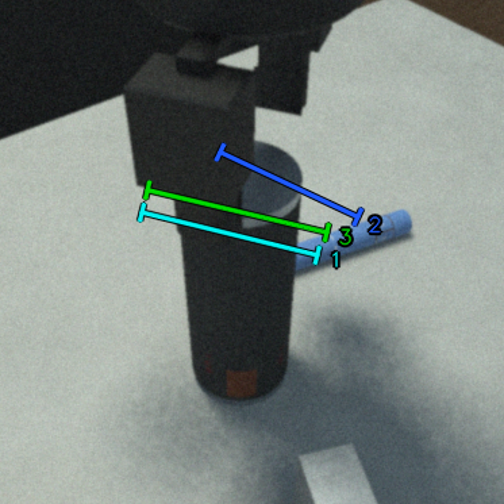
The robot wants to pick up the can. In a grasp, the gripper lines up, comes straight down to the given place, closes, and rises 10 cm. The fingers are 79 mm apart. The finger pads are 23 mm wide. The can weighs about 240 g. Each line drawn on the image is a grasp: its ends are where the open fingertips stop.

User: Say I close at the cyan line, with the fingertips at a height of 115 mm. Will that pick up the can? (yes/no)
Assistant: yes
